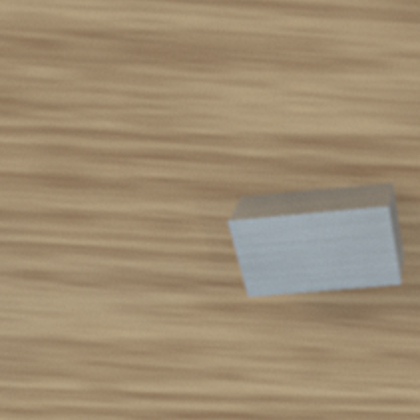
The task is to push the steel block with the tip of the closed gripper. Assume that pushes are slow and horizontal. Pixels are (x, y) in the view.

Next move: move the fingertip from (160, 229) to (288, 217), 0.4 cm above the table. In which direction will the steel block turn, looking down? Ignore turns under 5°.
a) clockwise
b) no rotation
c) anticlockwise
a
